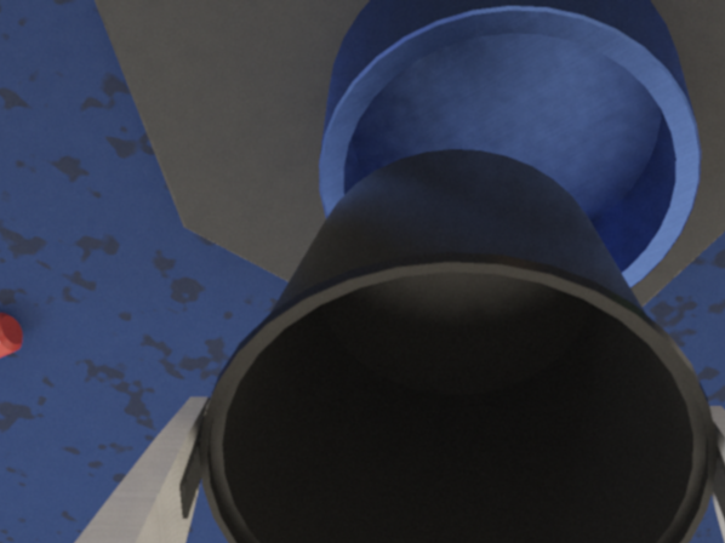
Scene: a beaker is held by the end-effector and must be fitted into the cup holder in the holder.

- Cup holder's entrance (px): (508, 187)
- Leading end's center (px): (456, 282)
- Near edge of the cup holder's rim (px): (506, 33)
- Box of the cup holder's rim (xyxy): [343, 34, 676, 313]
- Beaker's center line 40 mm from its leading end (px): (456, 458)
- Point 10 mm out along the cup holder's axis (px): (511, 227)
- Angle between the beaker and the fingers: 11 degrees
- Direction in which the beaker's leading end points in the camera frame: [0.03, -0.65, 0.76]
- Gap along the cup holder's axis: 1.32 cm
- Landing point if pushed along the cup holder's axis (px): (455, 229)

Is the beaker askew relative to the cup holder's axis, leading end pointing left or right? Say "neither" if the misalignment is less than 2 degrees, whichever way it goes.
neither

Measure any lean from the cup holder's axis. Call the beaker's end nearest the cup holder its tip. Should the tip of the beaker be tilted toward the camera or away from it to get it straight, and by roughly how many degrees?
Toward the camera, 6°

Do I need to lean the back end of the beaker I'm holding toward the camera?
No.

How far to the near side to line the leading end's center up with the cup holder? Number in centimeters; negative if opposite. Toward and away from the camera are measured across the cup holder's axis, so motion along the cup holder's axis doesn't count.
0.73

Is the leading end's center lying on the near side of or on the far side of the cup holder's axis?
Far side
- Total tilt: 6 degrees
